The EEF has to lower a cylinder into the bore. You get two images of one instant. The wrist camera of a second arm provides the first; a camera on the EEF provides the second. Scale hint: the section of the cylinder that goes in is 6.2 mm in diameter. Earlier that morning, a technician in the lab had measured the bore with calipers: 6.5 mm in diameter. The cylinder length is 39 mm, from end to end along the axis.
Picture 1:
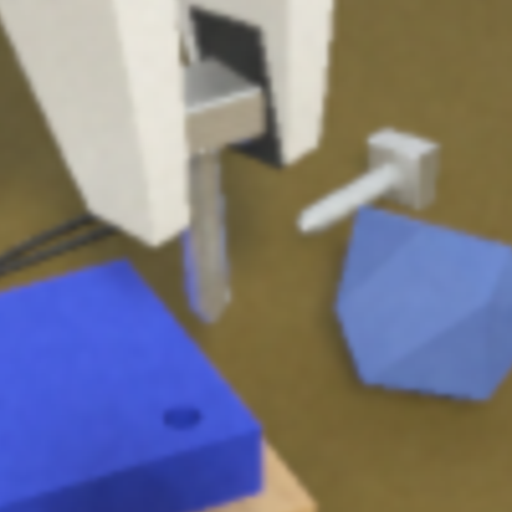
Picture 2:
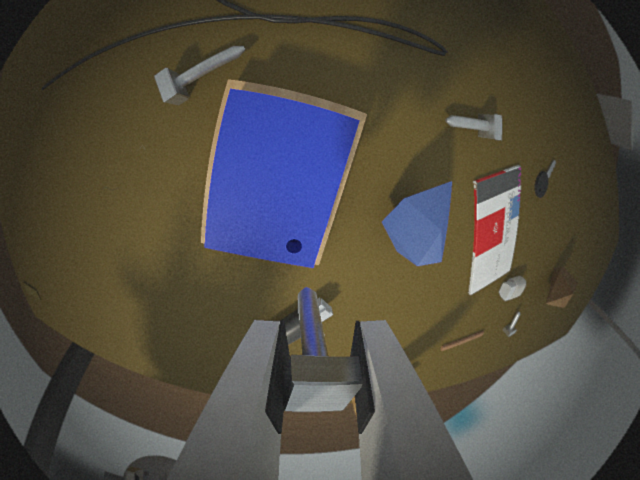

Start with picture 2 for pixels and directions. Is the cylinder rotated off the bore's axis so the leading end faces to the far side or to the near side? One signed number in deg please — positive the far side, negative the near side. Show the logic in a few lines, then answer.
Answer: Leading end at (306, 289)
30 mm back along its center line: (316, 365)
If it were straight, that would be at (318, 366)
The difference has a component of 1.1 px to the near side
At about 2.12 px/mm, that's 1.1 / 2.12 = 0.5 mm
Its tail end leans asin(0.5 / 30) = 1° that way, so its leading end points to the far side
So: 1
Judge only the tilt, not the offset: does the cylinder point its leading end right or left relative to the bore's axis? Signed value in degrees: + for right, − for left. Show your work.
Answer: Leading end at (306, 289)
30 mm back along its center line: (316, 365)
If it were straight, that would be at (318, 366)
The difference has a component of 1.6 px left
At about 4.26 px/mm, that's 1.6 / 4.26 = 0.4 mm
Its tail end leans asin(0.4 / 30) = 1° that way, so its leading end points right
So: 1
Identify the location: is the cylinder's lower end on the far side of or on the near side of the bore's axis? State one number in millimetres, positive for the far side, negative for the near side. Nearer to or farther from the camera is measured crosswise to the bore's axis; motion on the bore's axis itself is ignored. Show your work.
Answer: Picture 2: leading end at (306, 289), bore at (294, 246)
Picture 1: leading end at (211, 320), bore at (181, 417)
Let g be the gap along the axis, d the offset away from picture 2's camera, and s the offset to the right in picture 2
s ≈ 2.6 mm
In picture 2 it looks 14.7 mm out along the axis: 0.46 g + 0.89 d - 0.03 s = 14.7
In picture 1 it looks 14.8 mm out along the axis: 0.8 g - 0.47 d + 0.38 s = 14.8
Solving: g = 20.7 mm, d = 5.9 mm
So: 5.9
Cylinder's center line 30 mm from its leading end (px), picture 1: (195, 145)
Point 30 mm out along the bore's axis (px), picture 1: (169, 262)
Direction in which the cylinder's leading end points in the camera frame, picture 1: [0.18, 0.83, 0.52]
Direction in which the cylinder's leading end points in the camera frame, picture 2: [-0.13, -0.42, 0.90]
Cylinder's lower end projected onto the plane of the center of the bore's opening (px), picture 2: (301, 258)
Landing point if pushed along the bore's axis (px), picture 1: (218, 425)
